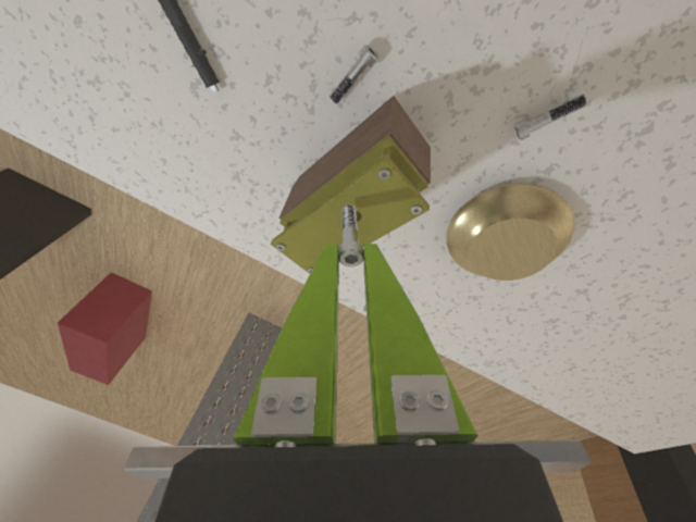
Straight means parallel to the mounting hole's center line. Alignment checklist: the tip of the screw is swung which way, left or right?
left

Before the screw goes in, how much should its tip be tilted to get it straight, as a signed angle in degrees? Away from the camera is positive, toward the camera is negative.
-2°

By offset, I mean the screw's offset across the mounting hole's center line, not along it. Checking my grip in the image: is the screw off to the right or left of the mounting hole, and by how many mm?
Left, 4.1 mm

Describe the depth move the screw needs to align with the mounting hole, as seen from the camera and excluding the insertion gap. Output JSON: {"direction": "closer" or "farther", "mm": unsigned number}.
{"direction": "farther", "mm": 8.1}
